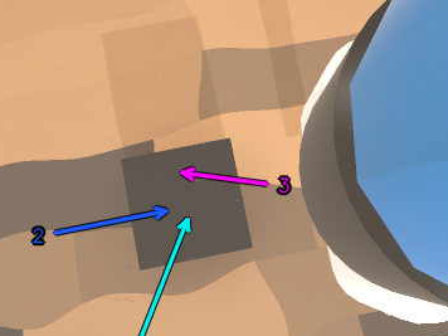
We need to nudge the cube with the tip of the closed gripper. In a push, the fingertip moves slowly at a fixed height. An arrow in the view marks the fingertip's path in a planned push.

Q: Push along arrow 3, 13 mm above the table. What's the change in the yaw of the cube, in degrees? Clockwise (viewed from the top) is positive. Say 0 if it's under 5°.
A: -35
